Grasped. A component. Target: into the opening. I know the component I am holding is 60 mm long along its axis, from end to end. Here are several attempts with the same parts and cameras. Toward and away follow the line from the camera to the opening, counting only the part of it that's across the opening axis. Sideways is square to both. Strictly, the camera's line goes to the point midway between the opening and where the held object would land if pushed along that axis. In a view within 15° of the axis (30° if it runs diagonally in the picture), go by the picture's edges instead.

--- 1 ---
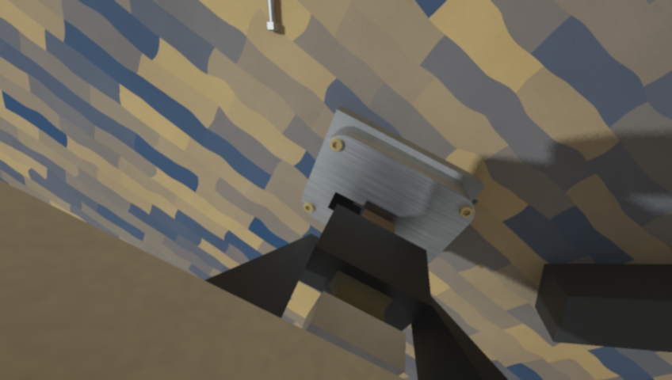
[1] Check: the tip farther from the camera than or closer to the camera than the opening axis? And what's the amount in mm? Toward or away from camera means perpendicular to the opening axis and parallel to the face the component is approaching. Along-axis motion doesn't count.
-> 3.6 mm farther
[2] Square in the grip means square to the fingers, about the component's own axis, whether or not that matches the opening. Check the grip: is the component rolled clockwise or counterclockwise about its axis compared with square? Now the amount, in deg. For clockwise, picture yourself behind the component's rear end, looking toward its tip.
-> 0°
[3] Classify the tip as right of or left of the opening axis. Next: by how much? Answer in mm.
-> 15.4 mm right
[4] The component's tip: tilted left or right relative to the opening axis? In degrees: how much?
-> 1° right

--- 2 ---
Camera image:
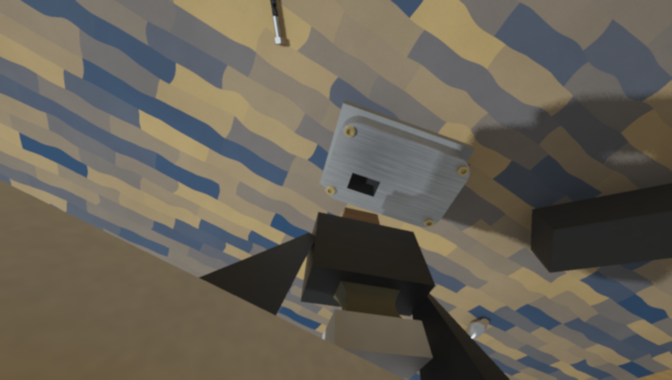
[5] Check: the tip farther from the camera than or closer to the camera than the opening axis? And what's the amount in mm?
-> 4.5 mm farther
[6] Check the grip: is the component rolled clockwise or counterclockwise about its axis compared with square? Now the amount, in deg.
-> 8° counterclockwise
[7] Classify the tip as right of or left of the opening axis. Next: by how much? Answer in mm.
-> 1.0 mm left
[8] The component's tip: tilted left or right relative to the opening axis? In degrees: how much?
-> 8° left

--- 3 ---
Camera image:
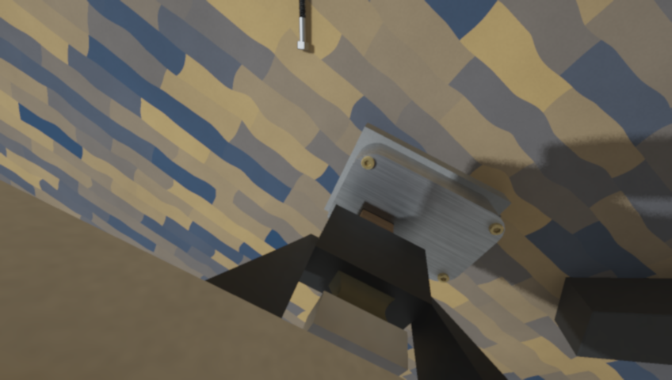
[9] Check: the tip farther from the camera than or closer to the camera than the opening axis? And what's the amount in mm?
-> 0.0 mm
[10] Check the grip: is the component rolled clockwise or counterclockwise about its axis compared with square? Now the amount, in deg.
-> 0°
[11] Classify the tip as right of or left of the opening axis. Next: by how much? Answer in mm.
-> 0.0 mm
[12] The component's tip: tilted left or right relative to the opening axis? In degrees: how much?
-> 0°

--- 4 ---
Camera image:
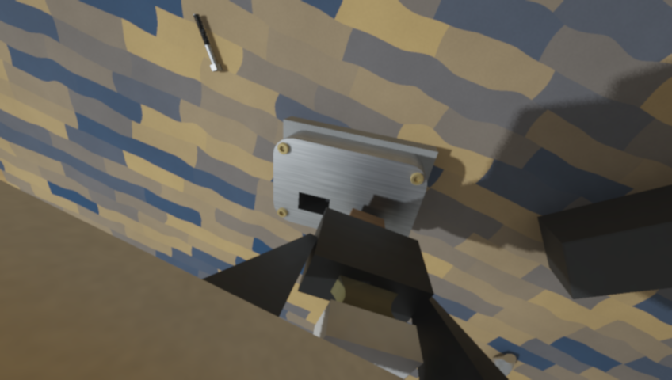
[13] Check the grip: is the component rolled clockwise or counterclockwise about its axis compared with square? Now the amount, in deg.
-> 3° counterclockwise
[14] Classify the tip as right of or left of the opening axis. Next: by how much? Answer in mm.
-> 26.6 mm right
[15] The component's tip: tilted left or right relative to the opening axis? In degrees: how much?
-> 8° left
